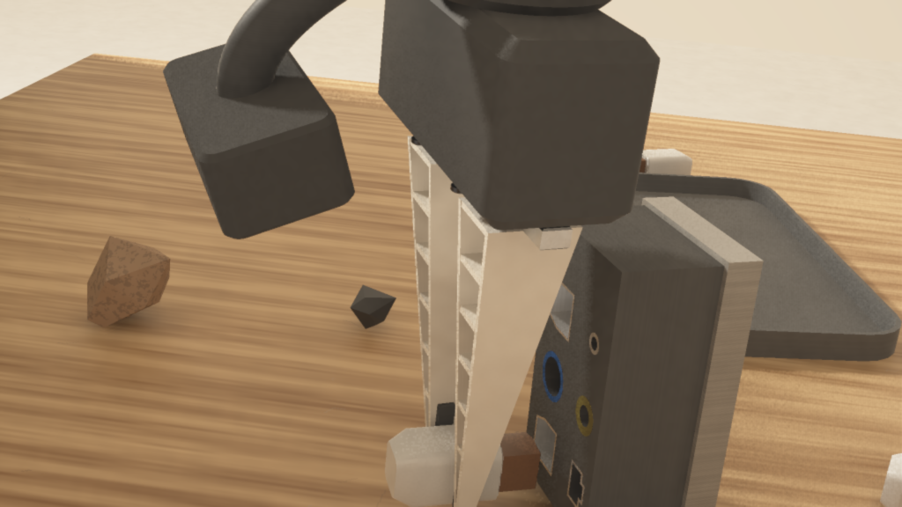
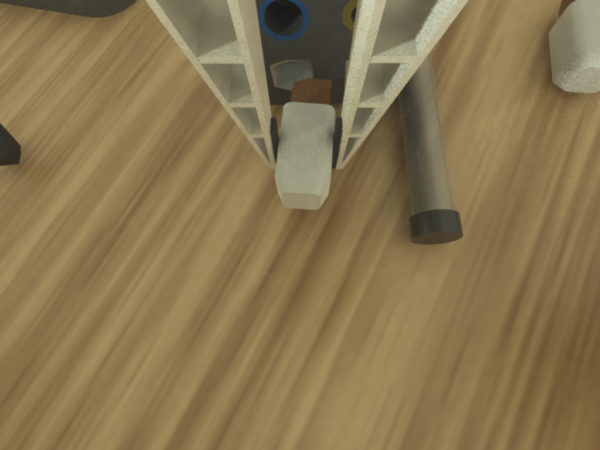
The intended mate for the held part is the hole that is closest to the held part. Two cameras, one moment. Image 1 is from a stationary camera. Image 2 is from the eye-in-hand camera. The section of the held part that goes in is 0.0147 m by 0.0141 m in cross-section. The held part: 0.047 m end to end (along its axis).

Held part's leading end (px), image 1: [531, 457]
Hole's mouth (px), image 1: [544, 442]
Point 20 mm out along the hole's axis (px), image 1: [488, 448]
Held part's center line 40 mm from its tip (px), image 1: [413, 467]
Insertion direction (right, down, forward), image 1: [0.95, -0.05, 0.31]
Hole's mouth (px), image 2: [292, 76]
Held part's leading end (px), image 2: [311, 91]
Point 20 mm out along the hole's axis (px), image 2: [290, 117]
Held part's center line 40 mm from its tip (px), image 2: [303, 182]
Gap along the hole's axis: 8.0 mm
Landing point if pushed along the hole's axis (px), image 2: [312, 75]
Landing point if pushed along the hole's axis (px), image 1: [553, 454]
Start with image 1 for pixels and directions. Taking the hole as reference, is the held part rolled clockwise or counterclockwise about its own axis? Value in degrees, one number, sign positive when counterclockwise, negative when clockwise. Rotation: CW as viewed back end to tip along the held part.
-5
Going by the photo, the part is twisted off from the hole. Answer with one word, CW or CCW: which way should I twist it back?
CCW
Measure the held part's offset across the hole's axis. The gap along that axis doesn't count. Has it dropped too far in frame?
Yes
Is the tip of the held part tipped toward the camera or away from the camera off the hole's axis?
Toward
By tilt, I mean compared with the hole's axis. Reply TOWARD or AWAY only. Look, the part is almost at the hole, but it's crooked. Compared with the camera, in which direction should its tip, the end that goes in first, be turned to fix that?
AWAY
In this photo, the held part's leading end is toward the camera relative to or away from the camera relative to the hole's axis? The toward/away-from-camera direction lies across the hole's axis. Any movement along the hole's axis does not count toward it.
Toward
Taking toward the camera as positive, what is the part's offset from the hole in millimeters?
6.7 mm
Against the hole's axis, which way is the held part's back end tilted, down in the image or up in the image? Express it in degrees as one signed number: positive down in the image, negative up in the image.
-1
